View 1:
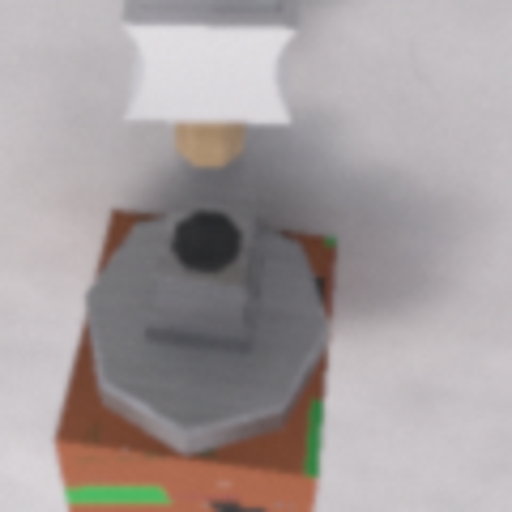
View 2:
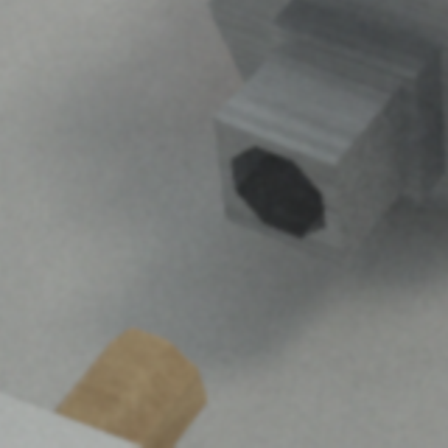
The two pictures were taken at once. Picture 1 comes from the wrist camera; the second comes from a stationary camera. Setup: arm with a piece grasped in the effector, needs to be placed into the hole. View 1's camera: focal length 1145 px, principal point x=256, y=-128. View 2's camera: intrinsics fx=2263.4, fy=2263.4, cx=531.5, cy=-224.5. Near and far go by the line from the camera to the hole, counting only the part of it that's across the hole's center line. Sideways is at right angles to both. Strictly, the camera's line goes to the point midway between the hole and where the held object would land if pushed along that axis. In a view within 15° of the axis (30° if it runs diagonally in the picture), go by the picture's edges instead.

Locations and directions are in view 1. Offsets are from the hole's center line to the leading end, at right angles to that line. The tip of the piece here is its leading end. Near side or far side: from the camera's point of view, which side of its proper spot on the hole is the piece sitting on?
Far side
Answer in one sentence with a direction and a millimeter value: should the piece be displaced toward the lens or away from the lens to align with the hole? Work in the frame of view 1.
It should be displaced 5.1 mm toward the lens.
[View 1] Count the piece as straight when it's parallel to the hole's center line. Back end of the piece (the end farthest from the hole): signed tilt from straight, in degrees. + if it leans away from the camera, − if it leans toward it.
3°
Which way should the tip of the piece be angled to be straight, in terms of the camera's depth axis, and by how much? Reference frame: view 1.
Away from the camera, 3°
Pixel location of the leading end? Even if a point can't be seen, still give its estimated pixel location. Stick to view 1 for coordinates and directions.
x=209, y=140
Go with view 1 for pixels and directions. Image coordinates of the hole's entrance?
x=206, y=241
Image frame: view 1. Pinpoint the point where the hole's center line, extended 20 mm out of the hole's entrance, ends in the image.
x=206, y=179
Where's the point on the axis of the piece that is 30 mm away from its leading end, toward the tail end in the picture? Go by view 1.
x=211, y=19
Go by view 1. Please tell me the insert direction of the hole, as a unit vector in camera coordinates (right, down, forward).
[-0.03, 0.75, 0.66]
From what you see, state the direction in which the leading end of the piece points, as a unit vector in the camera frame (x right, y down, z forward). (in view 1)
[-0.03, 0.79, 0.61]
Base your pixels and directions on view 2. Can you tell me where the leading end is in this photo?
x=161, y=368
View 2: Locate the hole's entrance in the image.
x=278, y=192
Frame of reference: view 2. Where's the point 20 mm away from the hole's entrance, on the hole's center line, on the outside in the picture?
x=179, y=308
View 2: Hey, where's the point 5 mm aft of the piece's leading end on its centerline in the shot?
x=135, y=401
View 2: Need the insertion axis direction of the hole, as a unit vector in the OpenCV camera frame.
[0.47, -0.51, 0.72]
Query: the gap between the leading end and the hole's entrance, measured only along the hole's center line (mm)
24.5 mm
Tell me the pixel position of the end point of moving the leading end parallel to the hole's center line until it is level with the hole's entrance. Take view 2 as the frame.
x=282, y=224
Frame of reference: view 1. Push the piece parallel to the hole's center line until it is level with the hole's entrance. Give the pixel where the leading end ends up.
x=210, y=217
